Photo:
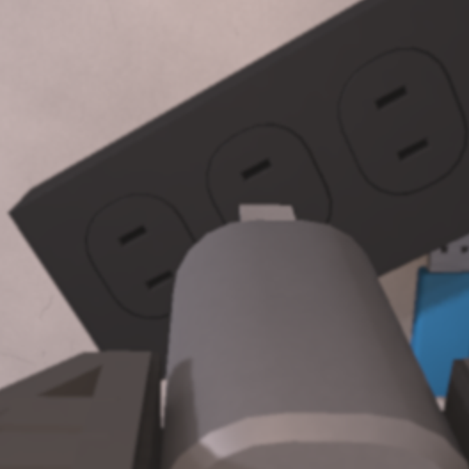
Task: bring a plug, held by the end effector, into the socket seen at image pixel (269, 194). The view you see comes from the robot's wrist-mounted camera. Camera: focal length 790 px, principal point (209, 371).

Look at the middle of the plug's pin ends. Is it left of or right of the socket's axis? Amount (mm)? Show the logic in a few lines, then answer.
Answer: Leading end at (262, 258), socket at (269, 194)
Gap along the axis ≈ 86.6 mm
Pushed straight in, it lands at (250, 134)
Its miss has a component of 21.1 px left
Scale that way ≈ 4.37 px/mm
Offset = 21.1 / 4.37 = 4.8 mm
Answer: 4.8 mm left

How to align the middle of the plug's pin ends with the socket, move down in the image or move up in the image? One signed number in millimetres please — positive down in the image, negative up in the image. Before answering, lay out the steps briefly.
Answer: Leading end at (262, 258), socket at (269, 194)
Gap along the axis ≈ 86.6 mm
Pushed straight in, it lands at (250, 134)
Its miss has a component of 59.4 px up in the image
Scale that way ≈ 4.41 px/mm
Offset = 59.4 / 4.41 = 13.5 mm
Answer: 13.5

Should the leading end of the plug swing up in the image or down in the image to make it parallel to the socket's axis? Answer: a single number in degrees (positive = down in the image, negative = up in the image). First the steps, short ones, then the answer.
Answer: Leading end at (262, 258)
30 mm back along its center line: (281, 376)
If it were straight, that would be at (272, 361)
The difference has a component of 15.3 px down in the image
At about 9.52 px/mm, that's 15.3 / 9.52 = 1.6 mm
Its rear end leans asin(1.6 / 30) = 3° that way, so its leading end points up in the image
Answer: 3

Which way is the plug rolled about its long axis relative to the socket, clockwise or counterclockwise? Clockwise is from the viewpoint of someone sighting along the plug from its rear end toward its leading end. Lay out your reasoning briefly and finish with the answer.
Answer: Across its leading end, its midline runs from (237, 258) to (286, 259)
Matched to the socket, that would run from (240, 269) to (284, 247)
So it's rolled about 30° clockwise
Answer: clockwise

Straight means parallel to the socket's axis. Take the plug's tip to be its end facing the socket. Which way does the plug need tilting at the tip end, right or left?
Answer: Right

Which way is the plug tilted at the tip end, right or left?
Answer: Left

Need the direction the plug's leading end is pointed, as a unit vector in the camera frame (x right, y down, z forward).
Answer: [0.00, -0.50, 0.87]
